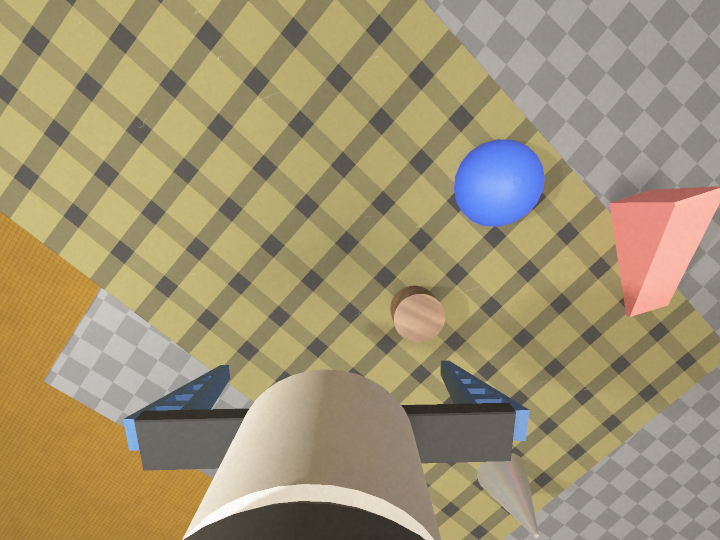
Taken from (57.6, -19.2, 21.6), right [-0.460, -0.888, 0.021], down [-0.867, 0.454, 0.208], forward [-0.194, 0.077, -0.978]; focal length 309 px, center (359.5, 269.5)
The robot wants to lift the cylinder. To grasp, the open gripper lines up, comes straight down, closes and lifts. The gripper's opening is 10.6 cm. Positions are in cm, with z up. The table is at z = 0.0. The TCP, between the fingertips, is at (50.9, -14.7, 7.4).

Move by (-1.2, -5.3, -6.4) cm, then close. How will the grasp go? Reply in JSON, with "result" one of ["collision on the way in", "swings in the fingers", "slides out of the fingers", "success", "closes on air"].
{"result": "success"}

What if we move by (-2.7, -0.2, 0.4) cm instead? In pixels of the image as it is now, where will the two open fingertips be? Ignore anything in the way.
(259, 418) and (468, 413)

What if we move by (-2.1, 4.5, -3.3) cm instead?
(207, 401) and (375, 397)

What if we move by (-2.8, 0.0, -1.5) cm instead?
(266, 397) and (453, 393)
